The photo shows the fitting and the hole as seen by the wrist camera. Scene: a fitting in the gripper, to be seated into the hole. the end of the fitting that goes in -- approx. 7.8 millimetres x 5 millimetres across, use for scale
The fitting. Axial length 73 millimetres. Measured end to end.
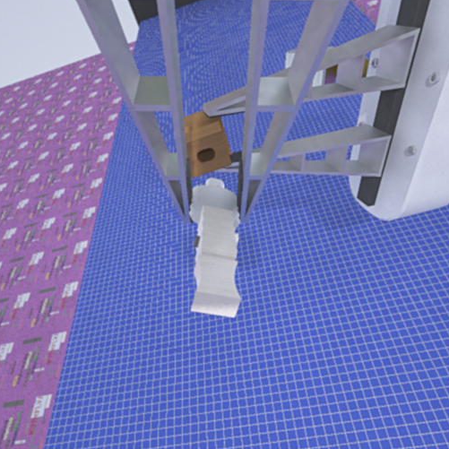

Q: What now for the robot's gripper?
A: Swing the fitting's rear end 5 deg to the right and 6 deg away from the viewer, pivoting on its tip. Twist it 31 deg anticlockwise, as seen from its rear end. Shift the fitting 1.3 mm to the left and 4.9 mm toward the viewer. Then guide it straight in.
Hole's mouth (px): (206, 155)
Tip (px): (214, 183)
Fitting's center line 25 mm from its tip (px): (215, 212)
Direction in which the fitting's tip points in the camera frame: [-0.03, -0.61, 0.79]
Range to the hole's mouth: 15.7 cm
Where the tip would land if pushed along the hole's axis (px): (211, 165)
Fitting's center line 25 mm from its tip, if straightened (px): (221, 217)
